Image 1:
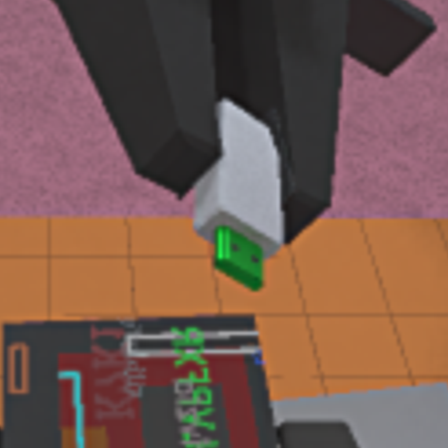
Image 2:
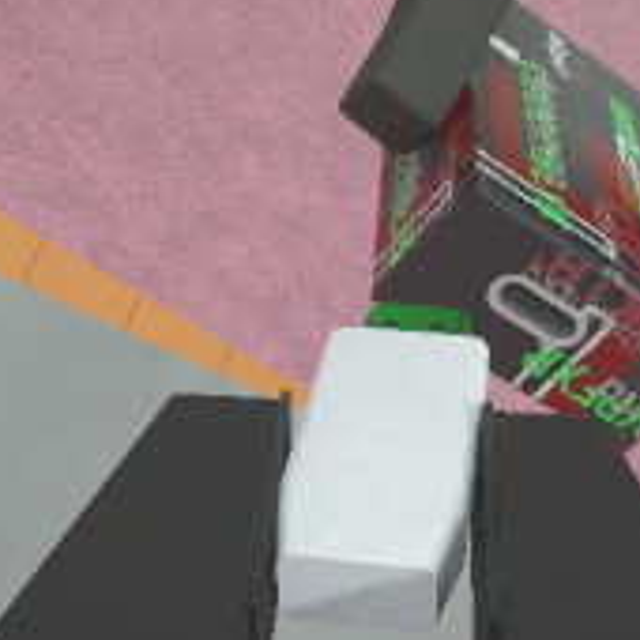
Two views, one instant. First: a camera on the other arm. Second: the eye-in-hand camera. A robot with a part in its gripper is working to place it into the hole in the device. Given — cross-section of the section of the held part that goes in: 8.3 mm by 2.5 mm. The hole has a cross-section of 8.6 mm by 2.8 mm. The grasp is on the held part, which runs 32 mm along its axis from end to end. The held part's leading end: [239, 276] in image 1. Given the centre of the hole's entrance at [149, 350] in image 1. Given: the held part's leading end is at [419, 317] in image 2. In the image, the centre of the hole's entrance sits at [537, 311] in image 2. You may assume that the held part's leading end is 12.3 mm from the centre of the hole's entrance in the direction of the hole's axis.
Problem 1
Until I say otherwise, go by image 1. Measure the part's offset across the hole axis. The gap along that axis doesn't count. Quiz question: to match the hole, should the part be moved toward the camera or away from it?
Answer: Toward it

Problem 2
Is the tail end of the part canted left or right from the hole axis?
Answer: Right

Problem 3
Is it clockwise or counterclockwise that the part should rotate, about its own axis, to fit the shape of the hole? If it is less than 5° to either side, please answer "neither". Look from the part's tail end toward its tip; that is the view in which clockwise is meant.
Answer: Clockwise

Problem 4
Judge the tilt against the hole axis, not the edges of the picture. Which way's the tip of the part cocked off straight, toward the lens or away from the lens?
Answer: Toward
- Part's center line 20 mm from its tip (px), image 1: [237, 177]
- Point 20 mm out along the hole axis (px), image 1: [137, 238]
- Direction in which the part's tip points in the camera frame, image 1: [-0.06, 0.72, -0.69]
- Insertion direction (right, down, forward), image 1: [0.07, 0.73, -0.69]
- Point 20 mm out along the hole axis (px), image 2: [553, 456]
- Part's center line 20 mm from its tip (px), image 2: [384, 470]
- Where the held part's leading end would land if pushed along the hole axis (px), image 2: [421, 237]
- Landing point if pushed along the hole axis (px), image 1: [252, 347]

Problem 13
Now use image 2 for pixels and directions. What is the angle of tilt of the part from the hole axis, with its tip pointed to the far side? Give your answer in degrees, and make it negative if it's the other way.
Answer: 4

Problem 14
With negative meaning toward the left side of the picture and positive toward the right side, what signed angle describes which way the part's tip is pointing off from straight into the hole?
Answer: +6°

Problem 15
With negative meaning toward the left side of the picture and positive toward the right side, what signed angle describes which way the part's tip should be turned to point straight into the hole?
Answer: -6°
